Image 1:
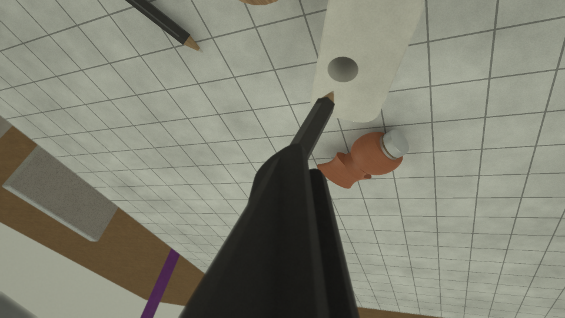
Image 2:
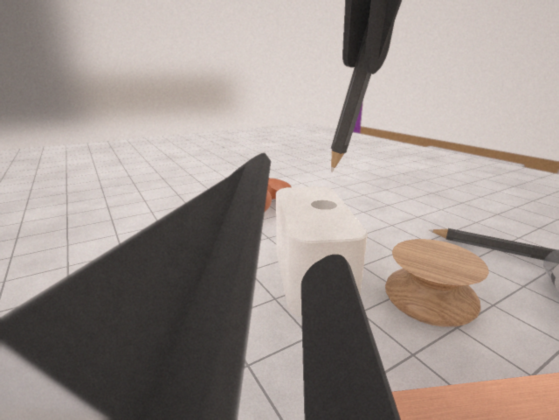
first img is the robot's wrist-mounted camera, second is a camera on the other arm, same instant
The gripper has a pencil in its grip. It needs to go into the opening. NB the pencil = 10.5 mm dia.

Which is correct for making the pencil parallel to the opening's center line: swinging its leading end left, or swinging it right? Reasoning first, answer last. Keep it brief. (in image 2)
Leading end at [331, 172]
50 mm back along its center line: [355, 95]
If it were straight, that would be at [336, 92]
The difference has a component of 18.2 px right
At about 1.71 px/mm, that's 18.2 / 1.71 = 10.6 mm
Its back end leans asin(10.6 / 50) = 12° that way, so its leading end points left
So: Right
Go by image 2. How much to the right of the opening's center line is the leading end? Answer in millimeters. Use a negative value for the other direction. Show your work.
Leading end at [331, 172], opening at [323, 204]
Gap along the axis ≈ 24.4 mm
Pushed straight in, it lands at [329, 206]
Its miss has a component of 5.7 px right
Scale that way ≈ 1.45 px/mm
Offset = 5.7 / 1.45 = 3.9 mm
So: 3.9
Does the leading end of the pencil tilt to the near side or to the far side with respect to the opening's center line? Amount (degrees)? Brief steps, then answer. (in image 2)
If it were straight, the pencil would be seen about 74° from end-on
It's seen about 67° from end-on
Its back end leans 74 - 67 = 7° to the near side, so its leading end points to the far side
So: Far side, 7°
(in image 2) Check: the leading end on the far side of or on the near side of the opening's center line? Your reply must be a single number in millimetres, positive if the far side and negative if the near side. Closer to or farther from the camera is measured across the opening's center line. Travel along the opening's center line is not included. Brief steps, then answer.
Image 2: leading end at [331, 172], opening at [323, 204]
Image 1: leading end at [333, 91], opening at [342, 69]
Let g be the gap along the axis, d the offset away from image 2's camera, and s the offset to the right in image 2
s ≈ 4.0 mm
In image 2 it looks 22.0 mm out along the axis: 0.93 g + 0.37 d = 22.0
In image 1 it looks 12.0 mm out along the axis: 0.6 g + 0.76 d - 0.26 s = 12.0
Solving: g = 24.5 mm, d = -2.2 mm
So: -2.2
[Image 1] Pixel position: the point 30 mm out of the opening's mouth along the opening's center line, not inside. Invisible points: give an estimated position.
[336, 103]
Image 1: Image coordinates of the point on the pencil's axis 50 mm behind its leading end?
[303, 144]
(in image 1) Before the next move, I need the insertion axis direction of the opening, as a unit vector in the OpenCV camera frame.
[0.22, -0.77, 0.60]
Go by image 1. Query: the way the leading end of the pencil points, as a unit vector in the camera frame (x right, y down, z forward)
[0.37, -0.60, 0.71]
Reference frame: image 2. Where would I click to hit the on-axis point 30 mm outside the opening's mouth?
[326, 162]
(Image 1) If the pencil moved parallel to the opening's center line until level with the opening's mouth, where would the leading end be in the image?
[338, 64]
